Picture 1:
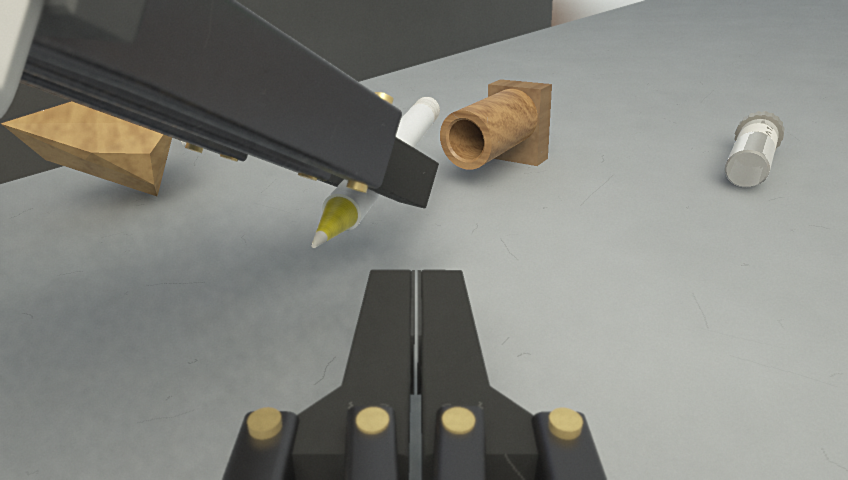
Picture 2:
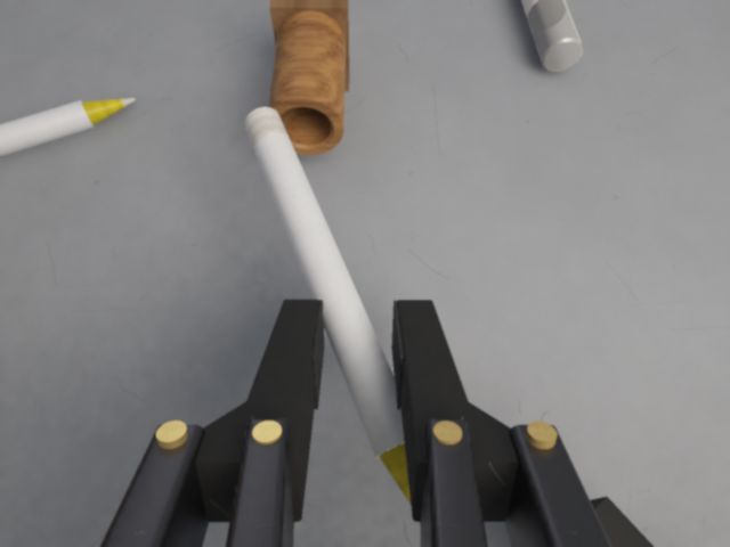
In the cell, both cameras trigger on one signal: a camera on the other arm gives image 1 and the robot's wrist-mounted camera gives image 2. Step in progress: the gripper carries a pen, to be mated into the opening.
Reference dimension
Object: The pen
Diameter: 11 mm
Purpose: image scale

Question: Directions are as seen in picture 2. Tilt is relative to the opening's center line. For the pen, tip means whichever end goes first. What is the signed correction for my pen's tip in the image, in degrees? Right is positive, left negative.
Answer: 22°
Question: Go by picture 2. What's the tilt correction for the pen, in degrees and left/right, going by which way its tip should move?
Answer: 22° right
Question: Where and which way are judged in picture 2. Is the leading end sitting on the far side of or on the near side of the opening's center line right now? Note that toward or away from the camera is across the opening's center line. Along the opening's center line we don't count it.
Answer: Near side
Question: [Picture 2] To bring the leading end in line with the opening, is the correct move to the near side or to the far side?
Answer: Far side
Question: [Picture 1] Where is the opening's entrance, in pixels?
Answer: (465, 140)
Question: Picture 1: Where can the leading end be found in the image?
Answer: (427, 109)
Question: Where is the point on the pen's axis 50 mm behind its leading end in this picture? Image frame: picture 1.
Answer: (396, 146)
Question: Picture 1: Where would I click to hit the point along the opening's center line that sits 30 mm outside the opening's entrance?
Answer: (426, 160)
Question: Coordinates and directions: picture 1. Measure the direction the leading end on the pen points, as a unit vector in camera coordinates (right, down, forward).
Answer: [0.23, -0.46, 0.86]
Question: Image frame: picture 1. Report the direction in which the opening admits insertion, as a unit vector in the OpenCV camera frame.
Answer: [0.57, -0.39, 0.72]
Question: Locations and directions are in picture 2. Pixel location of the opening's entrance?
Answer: (305, 129)
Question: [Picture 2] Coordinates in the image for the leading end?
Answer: (261, 119)
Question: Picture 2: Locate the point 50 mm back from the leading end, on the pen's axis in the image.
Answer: (315, 248)
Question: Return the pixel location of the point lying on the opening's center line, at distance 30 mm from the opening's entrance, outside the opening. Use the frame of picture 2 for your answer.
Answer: (300, 198)
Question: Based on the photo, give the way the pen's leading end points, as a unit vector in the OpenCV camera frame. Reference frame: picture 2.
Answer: [-0.38, -0.82, 0.43]
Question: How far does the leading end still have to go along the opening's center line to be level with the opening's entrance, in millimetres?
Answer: 11.1 mm
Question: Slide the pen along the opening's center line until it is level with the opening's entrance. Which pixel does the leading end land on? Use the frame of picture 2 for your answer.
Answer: (264, 93)
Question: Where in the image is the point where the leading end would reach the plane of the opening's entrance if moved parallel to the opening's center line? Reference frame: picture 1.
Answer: (442, 103)
